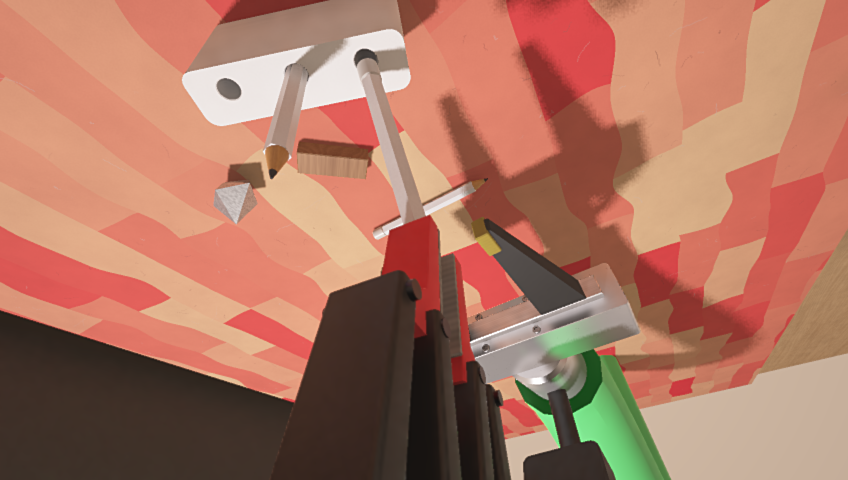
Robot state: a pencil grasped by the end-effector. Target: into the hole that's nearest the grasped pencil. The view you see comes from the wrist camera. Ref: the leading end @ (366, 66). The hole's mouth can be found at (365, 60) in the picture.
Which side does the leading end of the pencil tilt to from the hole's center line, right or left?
left
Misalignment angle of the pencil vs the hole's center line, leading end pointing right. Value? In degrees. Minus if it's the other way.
-11
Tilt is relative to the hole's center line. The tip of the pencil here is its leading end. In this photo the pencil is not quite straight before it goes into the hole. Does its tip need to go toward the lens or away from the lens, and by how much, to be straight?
Away from the lens, 10°
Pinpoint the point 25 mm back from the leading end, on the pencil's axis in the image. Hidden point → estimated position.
(378, 103)
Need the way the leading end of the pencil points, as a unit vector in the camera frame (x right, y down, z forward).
[-0.27, -0.85, 0.46]
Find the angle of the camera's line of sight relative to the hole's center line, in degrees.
24
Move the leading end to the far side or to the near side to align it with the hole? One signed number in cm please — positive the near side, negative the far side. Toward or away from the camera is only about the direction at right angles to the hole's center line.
+0.16
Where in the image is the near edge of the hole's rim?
(365, 48)
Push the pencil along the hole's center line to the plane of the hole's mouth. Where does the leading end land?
(366, 64)
